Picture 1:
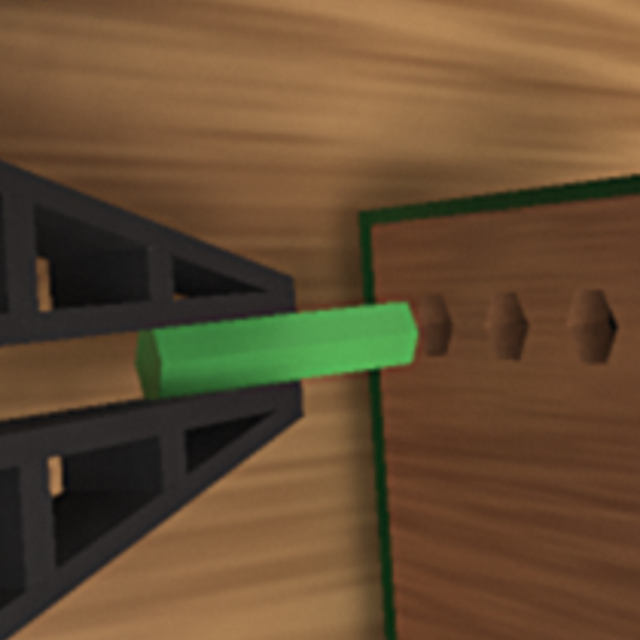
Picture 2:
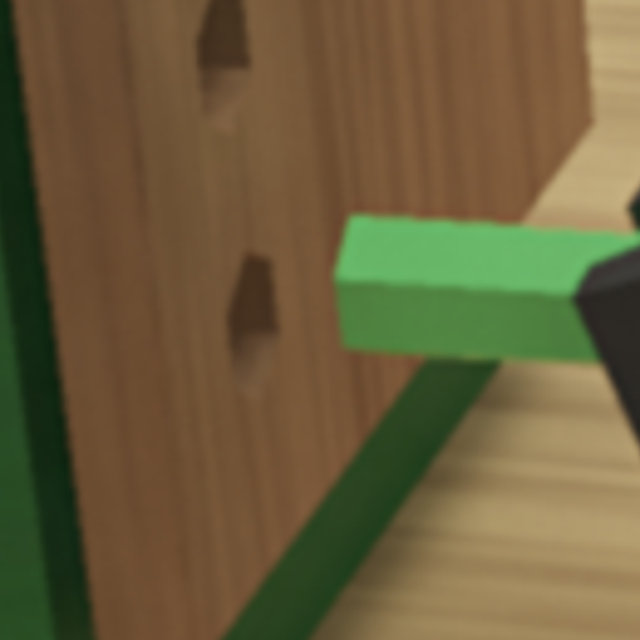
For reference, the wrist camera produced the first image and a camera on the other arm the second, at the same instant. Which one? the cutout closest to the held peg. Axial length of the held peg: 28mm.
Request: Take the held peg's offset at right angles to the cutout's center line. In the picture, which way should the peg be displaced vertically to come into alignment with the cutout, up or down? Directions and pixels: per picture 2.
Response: Down

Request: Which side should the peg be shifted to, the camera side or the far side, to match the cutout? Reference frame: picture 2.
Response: The far side, 1 mm.
